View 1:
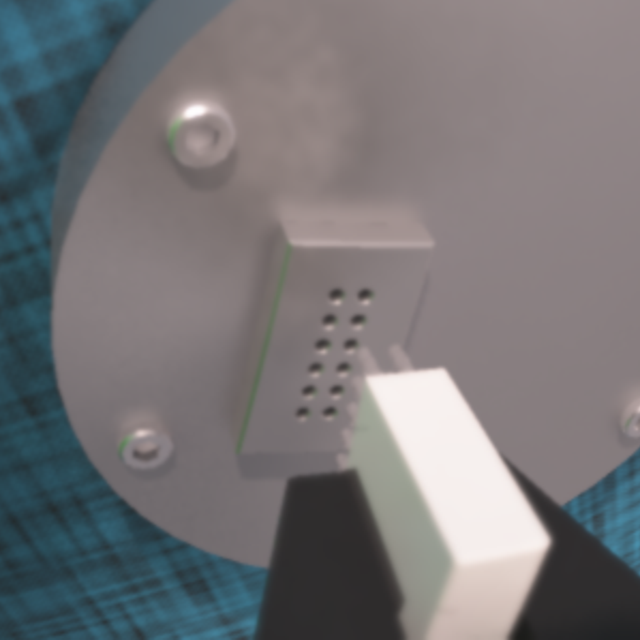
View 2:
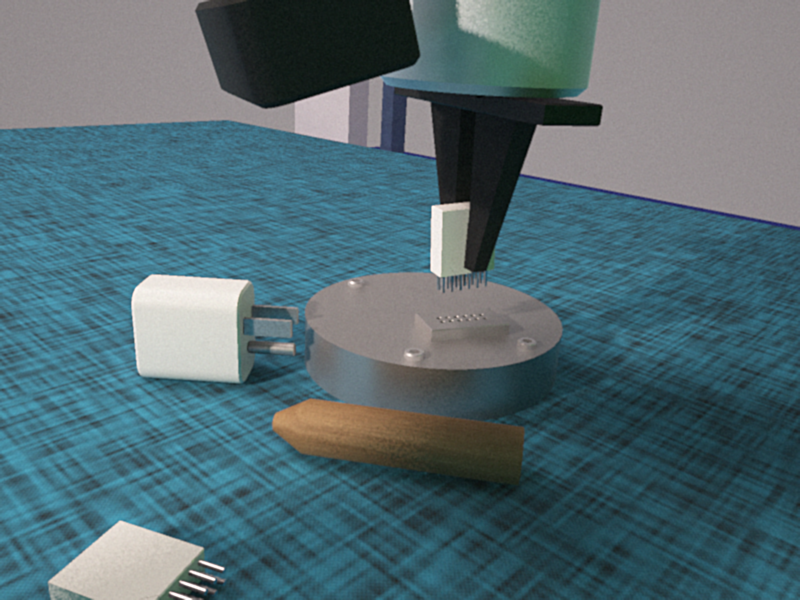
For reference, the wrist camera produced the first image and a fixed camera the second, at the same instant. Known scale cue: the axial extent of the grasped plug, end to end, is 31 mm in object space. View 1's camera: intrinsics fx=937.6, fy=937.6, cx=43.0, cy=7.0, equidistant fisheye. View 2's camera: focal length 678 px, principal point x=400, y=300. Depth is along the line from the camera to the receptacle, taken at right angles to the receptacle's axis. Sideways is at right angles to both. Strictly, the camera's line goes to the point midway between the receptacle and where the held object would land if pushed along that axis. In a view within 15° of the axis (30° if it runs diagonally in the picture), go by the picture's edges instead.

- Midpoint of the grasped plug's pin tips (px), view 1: x=364, y=419
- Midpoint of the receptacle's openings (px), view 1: x=333, y=357
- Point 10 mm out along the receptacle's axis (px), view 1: x=356, y=413
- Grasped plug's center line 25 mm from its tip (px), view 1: x=444, y=590
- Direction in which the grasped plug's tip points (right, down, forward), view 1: [0.00, -0.24, 0.97]
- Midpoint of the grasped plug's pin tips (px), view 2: x=461, y=287
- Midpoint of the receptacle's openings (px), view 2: x=462, y=318
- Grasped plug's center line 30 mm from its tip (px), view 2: x=464, y=208
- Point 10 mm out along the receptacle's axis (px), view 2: x=464, y=293
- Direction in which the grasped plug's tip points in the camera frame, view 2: [0.00, 0.93, 0.37]
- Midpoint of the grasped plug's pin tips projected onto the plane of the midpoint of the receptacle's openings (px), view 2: x=459, y=318
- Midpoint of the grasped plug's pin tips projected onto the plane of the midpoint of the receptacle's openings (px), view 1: x=335, y=349
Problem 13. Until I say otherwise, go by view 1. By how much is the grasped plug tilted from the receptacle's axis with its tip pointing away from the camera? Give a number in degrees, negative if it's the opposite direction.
3
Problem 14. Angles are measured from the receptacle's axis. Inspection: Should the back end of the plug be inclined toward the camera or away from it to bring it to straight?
The back end should be inclined 3° away from the camera.
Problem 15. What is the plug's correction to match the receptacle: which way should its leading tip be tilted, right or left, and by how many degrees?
Right, 2 degrees
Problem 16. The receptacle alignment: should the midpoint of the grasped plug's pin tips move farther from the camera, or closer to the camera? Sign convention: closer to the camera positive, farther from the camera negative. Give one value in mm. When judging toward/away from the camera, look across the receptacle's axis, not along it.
-1.1
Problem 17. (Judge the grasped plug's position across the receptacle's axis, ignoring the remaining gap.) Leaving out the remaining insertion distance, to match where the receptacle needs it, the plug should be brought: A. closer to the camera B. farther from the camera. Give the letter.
B
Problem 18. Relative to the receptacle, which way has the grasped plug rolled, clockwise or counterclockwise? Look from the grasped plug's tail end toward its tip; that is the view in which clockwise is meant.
Counterclockwise
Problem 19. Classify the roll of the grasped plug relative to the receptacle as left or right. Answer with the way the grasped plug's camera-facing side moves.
Left
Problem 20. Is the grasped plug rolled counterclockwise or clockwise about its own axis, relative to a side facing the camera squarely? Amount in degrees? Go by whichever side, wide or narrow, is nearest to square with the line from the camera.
Clockwise, 28 deg
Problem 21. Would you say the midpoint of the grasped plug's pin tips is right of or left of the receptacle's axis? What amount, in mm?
Right, 0.6 mm
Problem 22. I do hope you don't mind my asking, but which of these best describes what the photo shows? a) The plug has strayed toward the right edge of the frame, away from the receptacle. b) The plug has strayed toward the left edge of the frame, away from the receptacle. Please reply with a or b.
a
